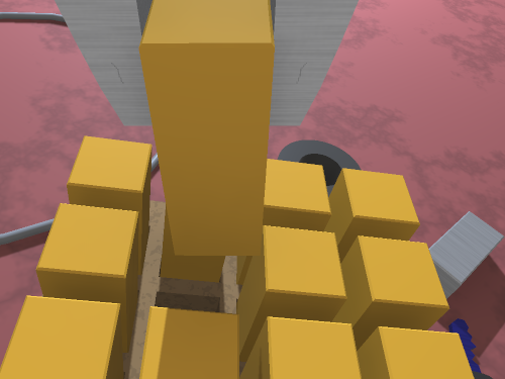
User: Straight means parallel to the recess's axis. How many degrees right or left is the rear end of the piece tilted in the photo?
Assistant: 9° left.
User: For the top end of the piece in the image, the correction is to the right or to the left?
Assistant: right
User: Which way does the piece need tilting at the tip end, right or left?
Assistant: Left
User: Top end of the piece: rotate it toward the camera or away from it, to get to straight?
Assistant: Away
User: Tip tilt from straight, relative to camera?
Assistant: 2° away from the camera.
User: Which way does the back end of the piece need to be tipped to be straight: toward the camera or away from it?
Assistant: The back end needs to be tipped away from the camera.
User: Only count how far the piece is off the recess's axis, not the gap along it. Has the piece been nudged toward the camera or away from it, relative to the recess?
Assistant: Away from it
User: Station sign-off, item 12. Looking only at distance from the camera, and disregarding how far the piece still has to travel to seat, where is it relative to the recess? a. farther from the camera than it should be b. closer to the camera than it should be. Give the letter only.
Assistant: a
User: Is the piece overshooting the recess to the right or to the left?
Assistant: right
